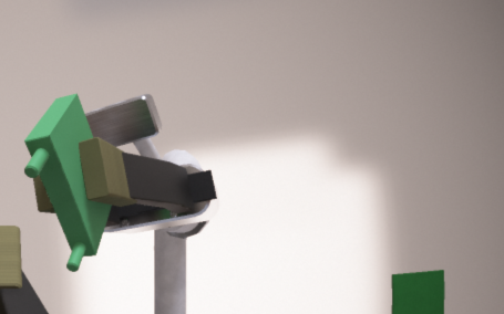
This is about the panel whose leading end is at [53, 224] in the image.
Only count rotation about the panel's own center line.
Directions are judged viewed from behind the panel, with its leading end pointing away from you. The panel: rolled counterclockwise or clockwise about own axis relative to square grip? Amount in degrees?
counterclockwise, 6.2°

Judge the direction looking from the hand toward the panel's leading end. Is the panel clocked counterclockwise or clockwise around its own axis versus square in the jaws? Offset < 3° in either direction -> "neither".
counterclockwise

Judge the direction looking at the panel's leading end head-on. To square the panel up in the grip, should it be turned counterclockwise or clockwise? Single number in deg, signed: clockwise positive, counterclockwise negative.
-6.2
